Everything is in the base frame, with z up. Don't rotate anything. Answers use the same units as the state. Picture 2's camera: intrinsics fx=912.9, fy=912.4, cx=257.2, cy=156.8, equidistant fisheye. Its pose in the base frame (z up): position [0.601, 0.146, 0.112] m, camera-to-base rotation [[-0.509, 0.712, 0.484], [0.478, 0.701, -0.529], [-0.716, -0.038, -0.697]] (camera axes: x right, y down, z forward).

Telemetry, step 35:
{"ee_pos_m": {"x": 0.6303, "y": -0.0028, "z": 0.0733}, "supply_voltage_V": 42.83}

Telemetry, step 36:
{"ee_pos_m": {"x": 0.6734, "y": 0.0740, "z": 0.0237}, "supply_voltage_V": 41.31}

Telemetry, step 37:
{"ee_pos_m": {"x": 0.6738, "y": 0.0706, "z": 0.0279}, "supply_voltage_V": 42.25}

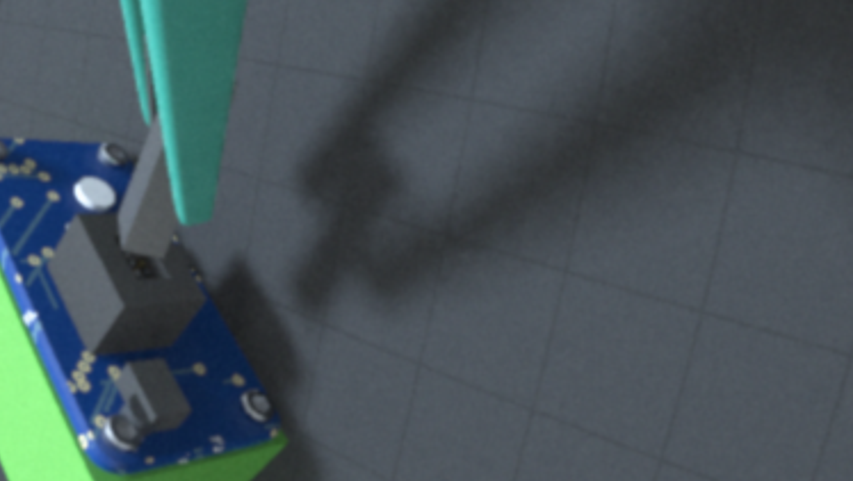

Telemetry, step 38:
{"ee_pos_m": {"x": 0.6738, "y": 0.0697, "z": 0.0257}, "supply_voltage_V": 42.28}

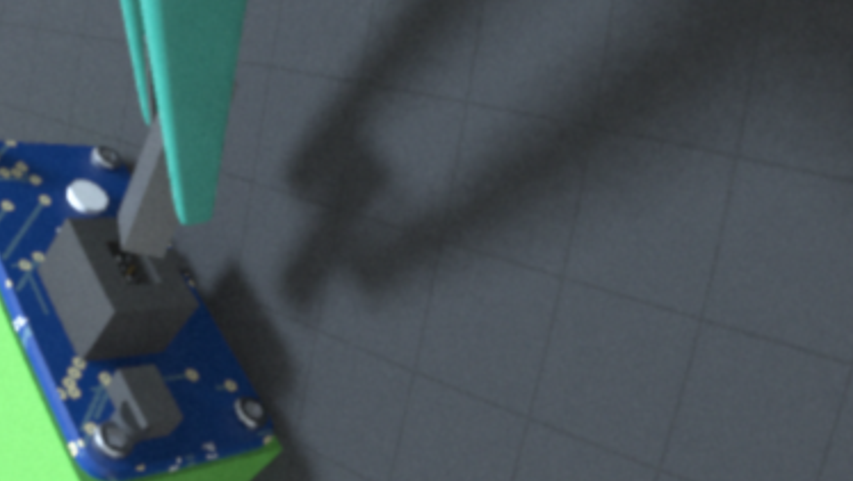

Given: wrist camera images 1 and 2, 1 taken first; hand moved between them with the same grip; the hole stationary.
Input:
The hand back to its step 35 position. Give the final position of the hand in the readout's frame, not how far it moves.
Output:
{"x": 0.6303, "y": -0.0028, "z": 0.0733}
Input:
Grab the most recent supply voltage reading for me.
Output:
42.28 V
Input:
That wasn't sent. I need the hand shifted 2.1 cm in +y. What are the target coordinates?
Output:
{"x": 0.6738, "y": 0.0907, "z": 0.0257}
